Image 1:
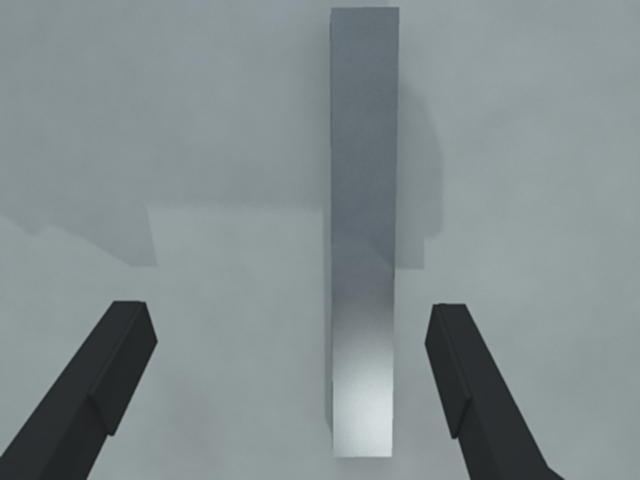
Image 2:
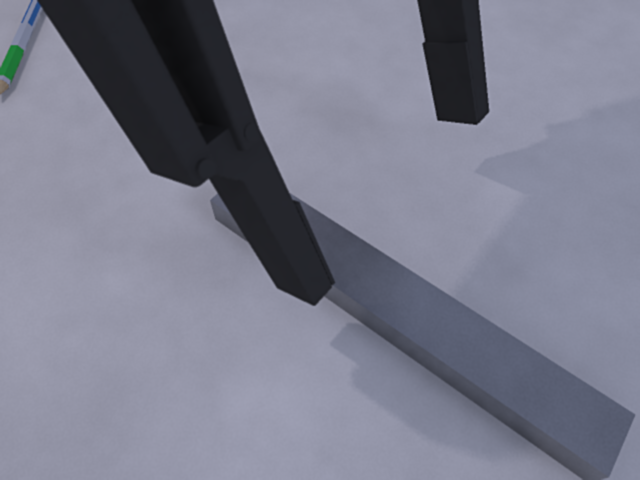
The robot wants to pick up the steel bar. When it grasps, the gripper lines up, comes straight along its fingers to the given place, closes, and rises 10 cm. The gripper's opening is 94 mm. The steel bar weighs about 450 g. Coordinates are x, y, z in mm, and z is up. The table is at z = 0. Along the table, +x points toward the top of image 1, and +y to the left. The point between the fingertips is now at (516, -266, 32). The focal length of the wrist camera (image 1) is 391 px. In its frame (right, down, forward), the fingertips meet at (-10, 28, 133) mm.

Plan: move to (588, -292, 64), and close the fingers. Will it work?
No

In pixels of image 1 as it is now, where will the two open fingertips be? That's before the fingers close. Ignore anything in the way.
(186, 73) and (587, 76)

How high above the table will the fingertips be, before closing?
64 mm

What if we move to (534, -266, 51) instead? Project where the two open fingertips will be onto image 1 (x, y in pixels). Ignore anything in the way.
(121, 282) and (447, 285)

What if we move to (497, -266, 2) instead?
(185, 342) and (407, 344)

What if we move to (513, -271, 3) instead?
(195, 305) and (421, 307)

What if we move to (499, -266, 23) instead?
(165, 356) and (419, 358)

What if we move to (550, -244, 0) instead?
(128, 215) and (357, 217)

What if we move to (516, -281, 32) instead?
(197, 321) and (473, 324)
